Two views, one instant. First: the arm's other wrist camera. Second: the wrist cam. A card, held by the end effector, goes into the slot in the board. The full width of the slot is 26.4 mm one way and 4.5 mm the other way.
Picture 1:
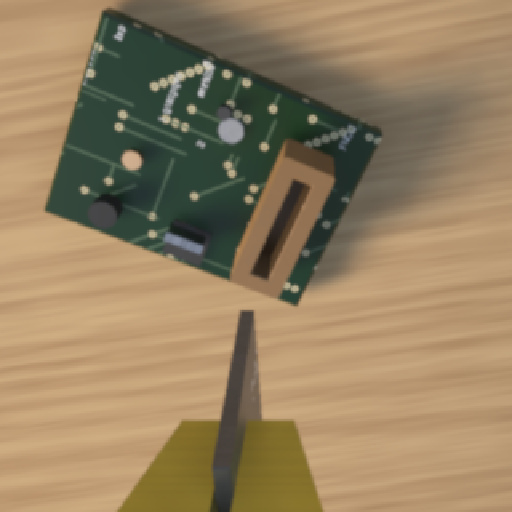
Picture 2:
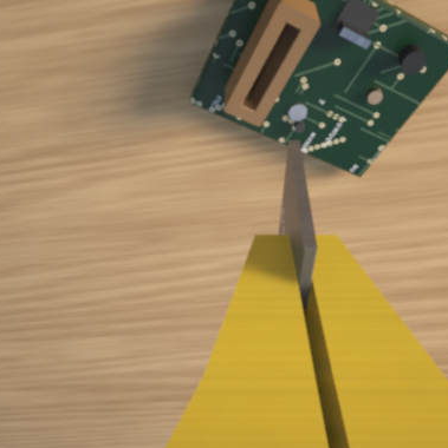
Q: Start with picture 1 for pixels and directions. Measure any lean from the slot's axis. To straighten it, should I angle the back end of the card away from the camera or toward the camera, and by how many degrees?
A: Toward the camera, 2 degrees
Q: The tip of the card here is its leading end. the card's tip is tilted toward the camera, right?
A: yes
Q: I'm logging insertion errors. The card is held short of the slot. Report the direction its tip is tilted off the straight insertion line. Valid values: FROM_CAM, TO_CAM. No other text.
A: TO_CAM
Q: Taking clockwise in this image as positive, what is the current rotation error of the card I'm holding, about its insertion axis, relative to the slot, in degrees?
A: -25°
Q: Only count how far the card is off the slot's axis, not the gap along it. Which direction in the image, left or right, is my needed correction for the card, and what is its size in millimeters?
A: Right, 1.8 mm
